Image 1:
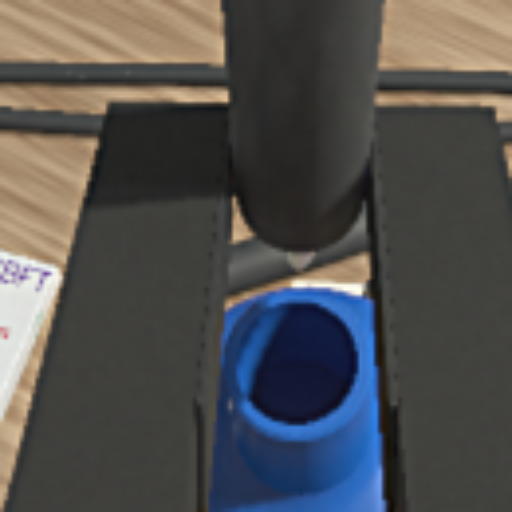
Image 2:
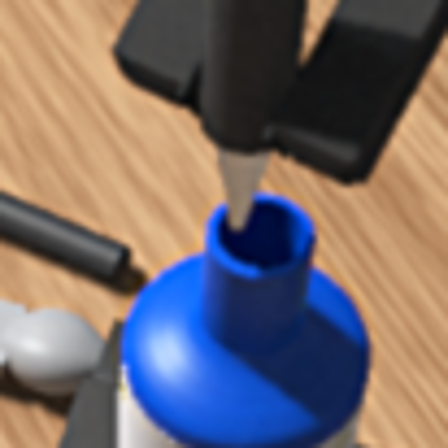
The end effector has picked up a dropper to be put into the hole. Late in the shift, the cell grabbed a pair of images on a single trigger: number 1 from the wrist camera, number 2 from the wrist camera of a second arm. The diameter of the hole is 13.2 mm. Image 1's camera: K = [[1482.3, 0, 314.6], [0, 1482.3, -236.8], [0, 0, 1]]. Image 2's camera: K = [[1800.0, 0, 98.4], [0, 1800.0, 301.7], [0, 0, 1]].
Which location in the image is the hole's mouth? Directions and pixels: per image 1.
(297, 361)
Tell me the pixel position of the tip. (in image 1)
(299, 260)
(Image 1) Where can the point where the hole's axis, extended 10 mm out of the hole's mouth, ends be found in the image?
(293, 325)
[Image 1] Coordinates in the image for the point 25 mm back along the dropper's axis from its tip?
(300, 164)
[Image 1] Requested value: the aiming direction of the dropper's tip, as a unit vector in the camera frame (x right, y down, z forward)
[-0.01, 0.62, 0.79]
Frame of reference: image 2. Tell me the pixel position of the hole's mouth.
(261, 233)
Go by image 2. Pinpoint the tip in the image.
(236, 223)
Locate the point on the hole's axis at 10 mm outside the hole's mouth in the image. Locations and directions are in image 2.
(267, 188)
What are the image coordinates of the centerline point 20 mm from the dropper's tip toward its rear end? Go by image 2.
(246, 118)
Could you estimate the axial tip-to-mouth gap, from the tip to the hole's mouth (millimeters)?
9.1
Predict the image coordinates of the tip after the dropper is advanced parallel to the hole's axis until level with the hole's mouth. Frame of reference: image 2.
(232, 264)
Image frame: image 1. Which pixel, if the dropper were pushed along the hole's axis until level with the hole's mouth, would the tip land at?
(302, 294)
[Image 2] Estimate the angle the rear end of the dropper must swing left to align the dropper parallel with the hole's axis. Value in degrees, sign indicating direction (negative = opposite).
-1
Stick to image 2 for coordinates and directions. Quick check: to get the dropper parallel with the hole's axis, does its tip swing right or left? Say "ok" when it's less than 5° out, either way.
ok
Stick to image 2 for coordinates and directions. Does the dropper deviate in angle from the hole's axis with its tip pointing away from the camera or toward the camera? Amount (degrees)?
4° toward
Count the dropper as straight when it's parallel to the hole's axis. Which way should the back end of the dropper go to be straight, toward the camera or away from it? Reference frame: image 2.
Toward the camera, by 4°.
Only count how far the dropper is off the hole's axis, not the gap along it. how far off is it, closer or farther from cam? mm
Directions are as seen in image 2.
closer, 6.2 mm
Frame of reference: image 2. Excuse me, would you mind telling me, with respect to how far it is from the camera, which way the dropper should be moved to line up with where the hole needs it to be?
Farther from the camera
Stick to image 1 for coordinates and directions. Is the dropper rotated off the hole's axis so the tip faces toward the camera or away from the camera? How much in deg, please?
4° away
